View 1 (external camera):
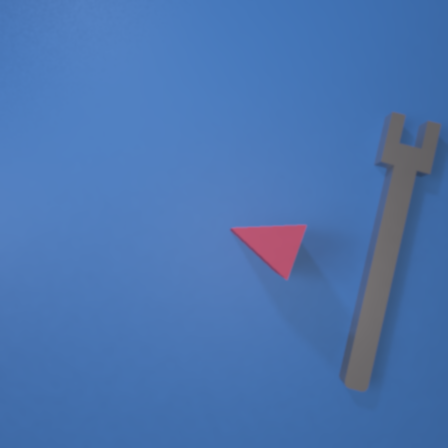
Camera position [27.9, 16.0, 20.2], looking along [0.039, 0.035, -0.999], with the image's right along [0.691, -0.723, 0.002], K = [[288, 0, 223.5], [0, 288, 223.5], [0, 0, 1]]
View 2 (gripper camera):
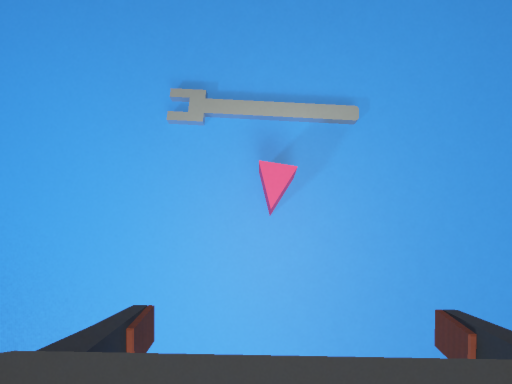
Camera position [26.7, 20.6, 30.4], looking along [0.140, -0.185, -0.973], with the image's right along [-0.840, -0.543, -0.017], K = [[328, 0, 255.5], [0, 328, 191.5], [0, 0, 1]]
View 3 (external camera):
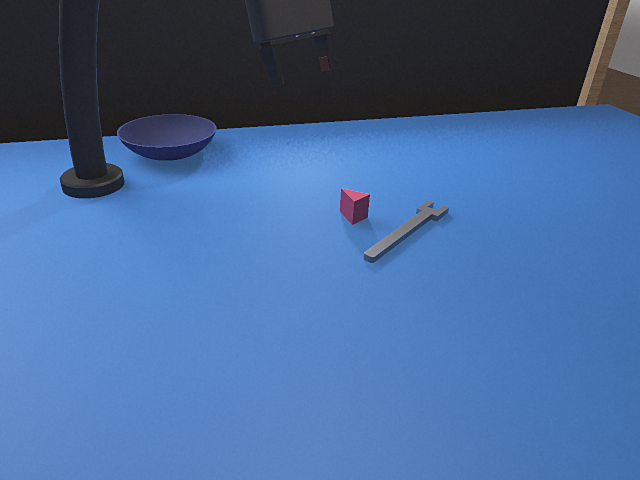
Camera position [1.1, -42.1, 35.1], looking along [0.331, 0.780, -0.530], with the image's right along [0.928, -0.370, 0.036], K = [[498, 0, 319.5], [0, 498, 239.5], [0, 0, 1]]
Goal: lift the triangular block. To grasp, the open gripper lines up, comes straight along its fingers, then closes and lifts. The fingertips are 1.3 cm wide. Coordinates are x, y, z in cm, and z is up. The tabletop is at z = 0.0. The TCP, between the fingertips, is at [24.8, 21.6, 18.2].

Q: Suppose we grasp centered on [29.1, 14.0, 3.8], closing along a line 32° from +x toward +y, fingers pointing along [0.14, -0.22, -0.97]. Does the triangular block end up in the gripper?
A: No
